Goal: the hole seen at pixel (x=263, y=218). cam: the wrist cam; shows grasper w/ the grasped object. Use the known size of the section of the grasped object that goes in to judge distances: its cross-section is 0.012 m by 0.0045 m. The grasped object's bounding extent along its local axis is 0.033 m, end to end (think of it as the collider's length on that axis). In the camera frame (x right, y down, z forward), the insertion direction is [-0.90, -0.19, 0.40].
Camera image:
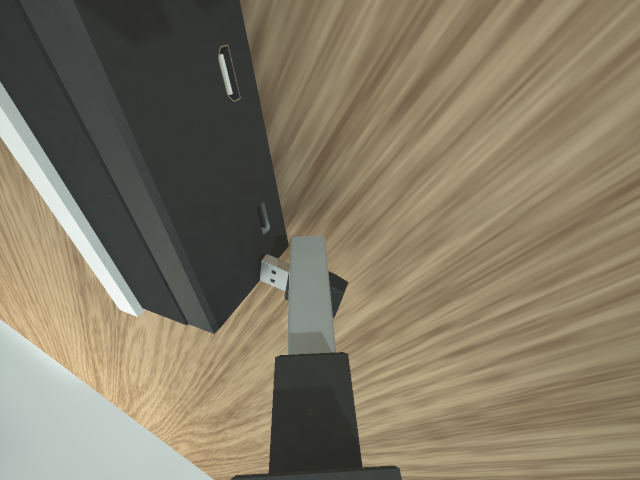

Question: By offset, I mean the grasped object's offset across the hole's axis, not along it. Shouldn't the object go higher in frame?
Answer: Yes

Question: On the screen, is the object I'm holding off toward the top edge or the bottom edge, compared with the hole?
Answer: bottom

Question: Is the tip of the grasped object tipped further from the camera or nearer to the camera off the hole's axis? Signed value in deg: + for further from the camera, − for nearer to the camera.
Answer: -16

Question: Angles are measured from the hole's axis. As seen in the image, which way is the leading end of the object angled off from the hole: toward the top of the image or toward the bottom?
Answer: top

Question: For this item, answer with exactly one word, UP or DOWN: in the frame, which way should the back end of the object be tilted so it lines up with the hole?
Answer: UP
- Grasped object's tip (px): (262, 267)
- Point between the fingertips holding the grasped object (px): (308, 274)
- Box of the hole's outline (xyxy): [256, 201, 270, 235]
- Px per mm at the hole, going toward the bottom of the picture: 2.5
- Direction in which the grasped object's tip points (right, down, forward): [-0.92, -0.37, 0.14]
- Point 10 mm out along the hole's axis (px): (285, 222)
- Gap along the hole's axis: 4.2 mm
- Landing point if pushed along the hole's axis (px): (254, 264)
